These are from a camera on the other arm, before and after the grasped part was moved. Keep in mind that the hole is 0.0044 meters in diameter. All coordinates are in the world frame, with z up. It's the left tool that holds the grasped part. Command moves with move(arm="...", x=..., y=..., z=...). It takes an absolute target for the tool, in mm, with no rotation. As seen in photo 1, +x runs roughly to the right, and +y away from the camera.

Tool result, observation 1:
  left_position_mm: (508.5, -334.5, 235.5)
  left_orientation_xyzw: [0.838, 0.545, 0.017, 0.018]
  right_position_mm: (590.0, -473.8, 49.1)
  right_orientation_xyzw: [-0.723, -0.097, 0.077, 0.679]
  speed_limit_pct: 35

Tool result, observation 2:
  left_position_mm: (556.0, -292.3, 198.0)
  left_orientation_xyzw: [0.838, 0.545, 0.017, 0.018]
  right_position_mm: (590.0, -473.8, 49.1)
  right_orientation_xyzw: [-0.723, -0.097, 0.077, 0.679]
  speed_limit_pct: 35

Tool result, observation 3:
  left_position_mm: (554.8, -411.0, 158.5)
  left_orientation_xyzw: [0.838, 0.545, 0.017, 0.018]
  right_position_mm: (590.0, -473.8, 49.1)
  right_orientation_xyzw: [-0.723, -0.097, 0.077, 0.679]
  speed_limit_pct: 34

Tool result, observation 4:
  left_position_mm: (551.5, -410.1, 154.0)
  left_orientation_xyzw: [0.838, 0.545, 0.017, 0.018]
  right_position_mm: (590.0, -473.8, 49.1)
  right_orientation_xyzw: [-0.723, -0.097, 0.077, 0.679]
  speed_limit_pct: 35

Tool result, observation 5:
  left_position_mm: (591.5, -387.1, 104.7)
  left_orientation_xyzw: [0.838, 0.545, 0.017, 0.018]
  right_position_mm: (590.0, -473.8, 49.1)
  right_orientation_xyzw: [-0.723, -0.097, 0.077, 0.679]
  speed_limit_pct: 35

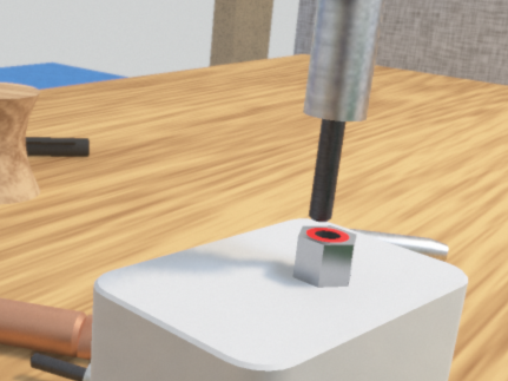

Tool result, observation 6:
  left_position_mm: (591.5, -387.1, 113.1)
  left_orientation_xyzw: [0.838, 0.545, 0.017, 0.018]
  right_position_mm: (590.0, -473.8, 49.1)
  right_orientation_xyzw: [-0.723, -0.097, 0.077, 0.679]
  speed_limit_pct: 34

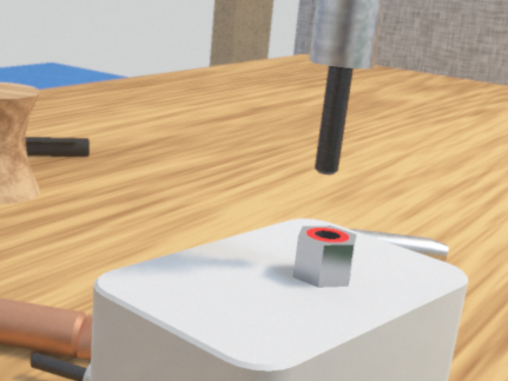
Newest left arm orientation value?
[0.838, 0.545, 0.017, 0.018]
